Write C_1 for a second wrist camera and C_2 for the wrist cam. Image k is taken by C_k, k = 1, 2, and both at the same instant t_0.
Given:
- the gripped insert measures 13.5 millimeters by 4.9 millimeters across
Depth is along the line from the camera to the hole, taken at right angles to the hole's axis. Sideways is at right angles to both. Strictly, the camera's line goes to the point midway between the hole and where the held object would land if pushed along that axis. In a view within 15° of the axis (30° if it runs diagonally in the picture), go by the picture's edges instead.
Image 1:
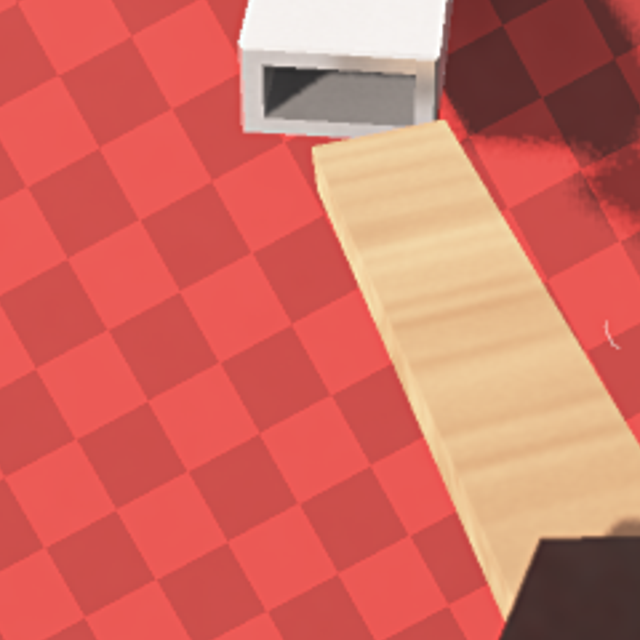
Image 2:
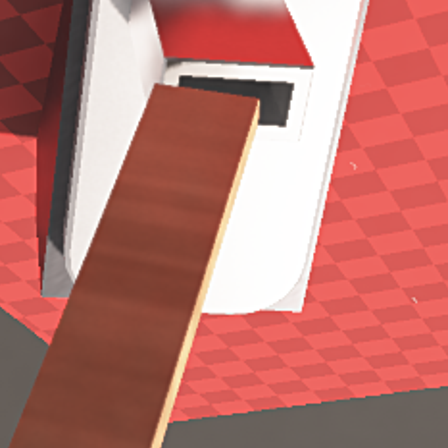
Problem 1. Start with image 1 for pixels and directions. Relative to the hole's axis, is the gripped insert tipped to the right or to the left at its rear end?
right

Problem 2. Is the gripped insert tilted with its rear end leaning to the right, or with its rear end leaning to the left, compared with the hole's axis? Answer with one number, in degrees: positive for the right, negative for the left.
16.3

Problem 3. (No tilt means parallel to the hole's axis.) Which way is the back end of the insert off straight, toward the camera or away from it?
Toward the camera, by 15.6°.

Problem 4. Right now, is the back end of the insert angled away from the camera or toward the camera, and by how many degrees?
Toward the camera, 15.6 degrees

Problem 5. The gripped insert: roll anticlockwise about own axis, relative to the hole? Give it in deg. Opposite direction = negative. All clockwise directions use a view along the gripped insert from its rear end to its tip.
5.9

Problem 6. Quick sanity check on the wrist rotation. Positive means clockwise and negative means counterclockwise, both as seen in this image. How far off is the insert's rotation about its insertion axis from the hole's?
-5.9°

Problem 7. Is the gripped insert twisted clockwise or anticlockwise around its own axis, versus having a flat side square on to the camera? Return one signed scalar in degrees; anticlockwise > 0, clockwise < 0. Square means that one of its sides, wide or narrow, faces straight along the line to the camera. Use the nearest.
-17.6

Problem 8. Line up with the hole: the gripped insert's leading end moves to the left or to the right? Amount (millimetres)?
left, 5.1 mm

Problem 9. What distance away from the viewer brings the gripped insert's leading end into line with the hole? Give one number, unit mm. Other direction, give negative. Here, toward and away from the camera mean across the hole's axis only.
-1.6

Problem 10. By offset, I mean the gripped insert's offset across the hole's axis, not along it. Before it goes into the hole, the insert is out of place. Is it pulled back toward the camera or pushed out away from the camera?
Pushed out

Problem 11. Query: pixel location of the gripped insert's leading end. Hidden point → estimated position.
(381,154)

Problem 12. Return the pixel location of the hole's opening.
(339,96)

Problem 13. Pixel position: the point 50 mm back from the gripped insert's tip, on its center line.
(526,438)

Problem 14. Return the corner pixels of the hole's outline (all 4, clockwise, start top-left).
(261,65), (415,74), (414,127), (263,118)

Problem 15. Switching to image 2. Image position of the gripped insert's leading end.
(205,105)

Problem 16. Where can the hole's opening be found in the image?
(233,101)

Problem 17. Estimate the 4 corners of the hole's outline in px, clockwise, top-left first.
(179,75), (295,82), (286,127), (172,120)

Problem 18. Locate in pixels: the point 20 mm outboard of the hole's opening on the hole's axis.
(259,177)

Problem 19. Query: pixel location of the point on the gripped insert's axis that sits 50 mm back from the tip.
(103,395)

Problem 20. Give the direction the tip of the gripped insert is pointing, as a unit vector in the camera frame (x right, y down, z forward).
[0.33, -0.63, 0.70]

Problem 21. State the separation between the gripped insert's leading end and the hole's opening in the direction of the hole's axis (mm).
6.1 mm

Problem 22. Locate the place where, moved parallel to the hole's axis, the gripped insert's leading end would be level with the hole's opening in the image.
(199,84)

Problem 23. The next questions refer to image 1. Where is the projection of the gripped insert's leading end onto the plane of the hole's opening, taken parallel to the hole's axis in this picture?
(386,116)

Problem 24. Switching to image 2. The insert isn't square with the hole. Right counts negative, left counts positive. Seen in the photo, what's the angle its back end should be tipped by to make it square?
-22.0°
